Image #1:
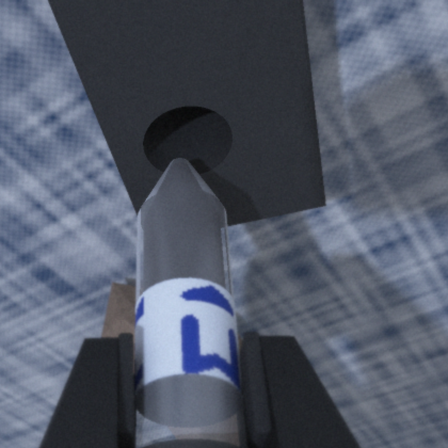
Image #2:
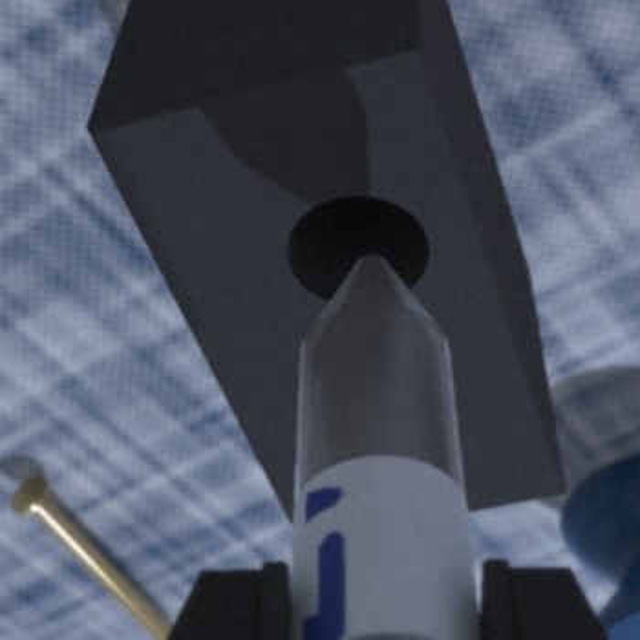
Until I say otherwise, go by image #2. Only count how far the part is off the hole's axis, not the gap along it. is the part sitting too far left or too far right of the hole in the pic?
too far right

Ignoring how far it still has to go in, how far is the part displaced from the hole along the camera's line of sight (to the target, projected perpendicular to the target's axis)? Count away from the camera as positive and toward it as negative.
-1 mm
